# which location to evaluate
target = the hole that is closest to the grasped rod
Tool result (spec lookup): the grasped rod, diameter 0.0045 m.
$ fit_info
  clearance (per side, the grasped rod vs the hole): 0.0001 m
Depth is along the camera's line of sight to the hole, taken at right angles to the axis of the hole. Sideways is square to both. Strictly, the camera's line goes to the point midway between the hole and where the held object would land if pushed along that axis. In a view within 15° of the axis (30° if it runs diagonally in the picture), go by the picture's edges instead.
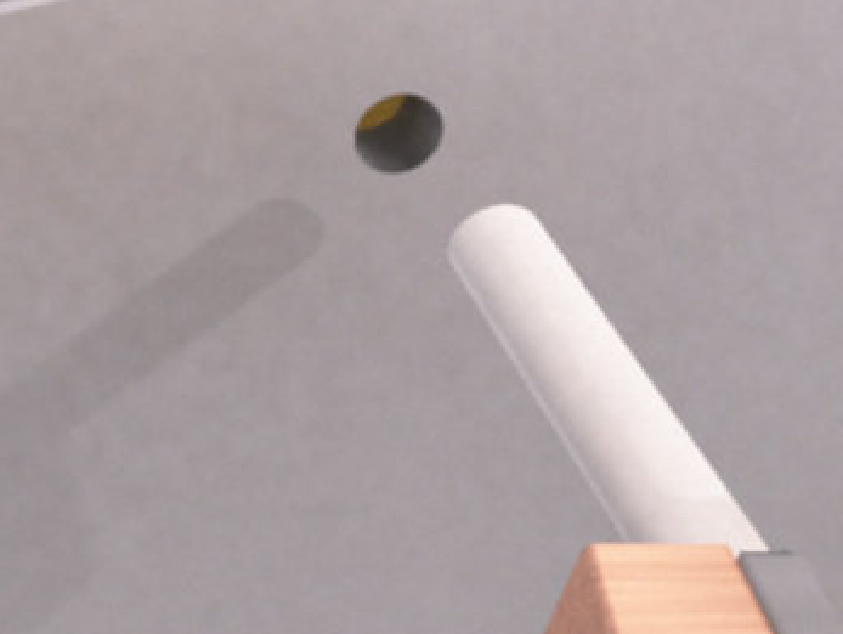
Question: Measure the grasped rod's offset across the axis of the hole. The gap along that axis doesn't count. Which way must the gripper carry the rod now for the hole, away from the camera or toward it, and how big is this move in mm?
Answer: Toward the camera, 2.1 mm.

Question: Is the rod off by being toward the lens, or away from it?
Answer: Away from the lens, 2.1 mm.

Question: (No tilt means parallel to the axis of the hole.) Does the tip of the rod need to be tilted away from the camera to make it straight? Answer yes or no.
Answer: yes

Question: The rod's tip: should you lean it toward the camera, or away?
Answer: away

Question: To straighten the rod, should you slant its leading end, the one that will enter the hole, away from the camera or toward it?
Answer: away
